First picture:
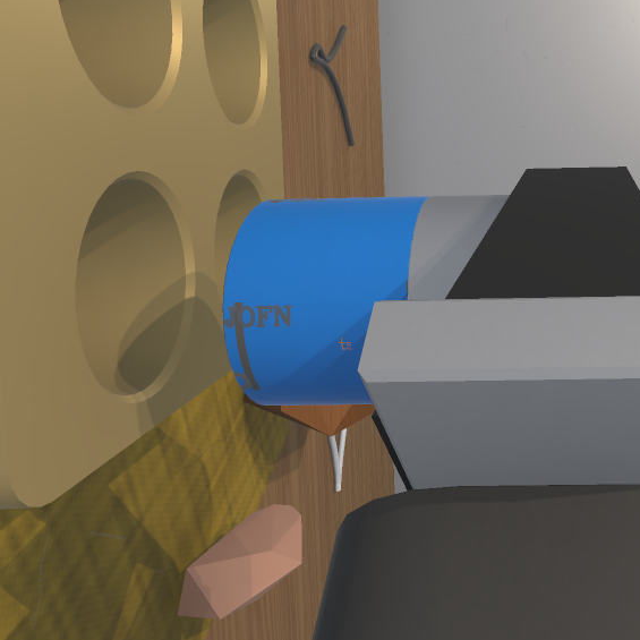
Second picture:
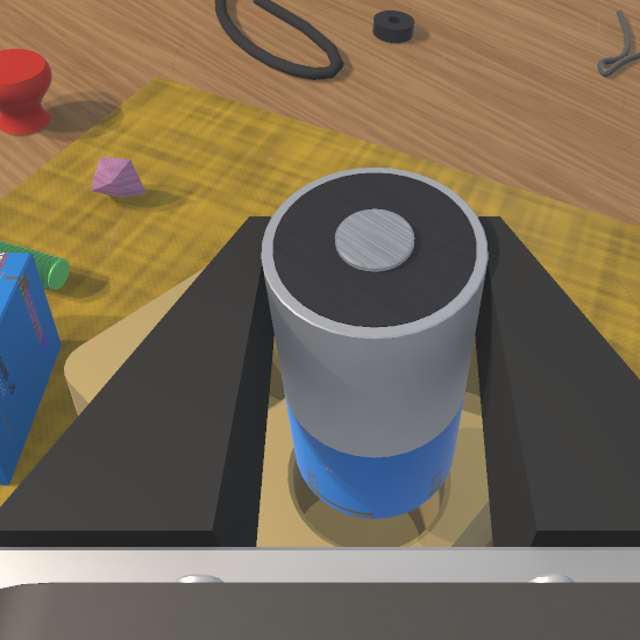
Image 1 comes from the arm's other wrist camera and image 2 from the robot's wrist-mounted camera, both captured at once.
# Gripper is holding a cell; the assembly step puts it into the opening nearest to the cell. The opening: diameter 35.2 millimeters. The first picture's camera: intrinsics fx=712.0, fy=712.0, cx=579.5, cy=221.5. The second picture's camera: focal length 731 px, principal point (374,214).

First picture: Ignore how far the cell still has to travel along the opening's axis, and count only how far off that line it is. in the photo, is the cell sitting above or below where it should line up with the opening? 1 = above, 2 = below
2
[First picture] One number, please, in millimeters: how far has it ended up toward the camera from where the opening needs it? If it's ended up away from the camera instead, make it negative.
+3.4 mm
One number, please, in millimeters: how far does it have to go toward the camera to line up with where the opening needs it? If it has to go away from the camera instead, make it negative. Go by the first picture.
-3.4 mm
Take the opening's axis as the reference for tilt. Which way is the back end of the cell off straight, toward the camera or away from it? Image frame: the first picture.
Toward the camera, by 7°.
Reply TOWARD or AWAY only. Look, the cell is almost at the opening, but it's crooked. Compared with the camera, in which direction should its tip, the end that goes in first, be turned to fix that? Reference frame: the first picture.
TOWARD
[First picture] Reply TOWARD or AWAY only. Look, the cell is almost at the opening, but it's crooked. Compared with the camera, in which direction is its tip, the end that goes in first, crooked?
AWAY
